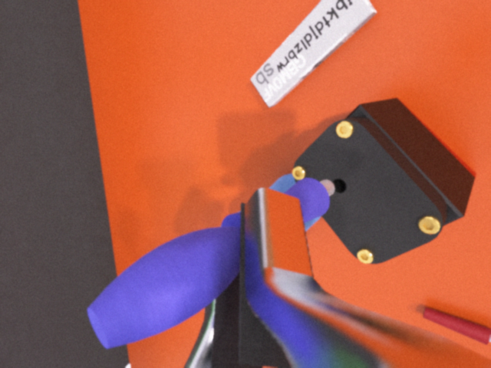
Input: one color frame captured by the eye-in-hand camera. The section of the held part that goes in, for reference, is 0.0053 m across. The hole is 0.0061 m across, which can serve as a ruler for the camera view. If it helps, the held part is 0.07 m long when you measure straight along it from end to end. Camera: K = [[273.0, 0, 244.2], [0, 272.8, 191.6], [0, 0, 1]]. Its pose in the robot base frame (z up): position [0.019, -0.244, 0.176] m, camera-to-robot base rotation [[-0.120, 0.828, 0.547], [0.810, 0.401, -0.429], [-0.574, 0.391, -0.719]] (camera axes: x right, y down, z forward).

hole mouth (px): (338, 186)
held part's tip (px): (326, 187)
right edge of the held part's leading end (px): (335, 189)
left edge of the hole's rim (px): (331, 184)
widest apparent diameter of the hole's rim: 15 px
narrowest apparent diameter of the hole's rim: 13 px
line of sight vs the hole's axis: 29 degrees
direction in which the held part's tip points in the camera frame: [0.66, -0.29, 0.70]
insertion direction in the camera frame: [0.66, -0.29, 0.70]
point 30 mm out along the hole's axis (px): (301, 210)
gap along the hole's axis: 27 mm
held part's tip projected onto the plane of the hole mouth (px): (358, 168)
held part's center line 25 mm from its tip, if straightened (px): (282, 214)
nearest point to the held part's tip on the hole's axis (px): (306, 207)

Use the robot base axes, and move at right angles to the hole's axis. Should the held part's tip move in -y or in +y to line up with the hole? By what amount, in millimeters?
5 mm -y

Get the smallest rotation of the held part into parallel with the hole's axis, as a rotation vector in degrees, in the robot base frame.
[0, 0, 0]

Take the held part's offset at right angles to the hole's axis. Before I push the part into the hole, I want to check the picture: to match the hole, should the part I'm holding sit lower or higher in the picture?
lower

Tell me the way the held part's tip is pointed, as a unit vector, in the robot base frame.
[0.06, 0.12, -0.99]

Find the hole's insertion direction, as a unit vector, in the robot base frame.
[0.06, 0.12, -0.99]
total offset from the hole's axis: 11 mm
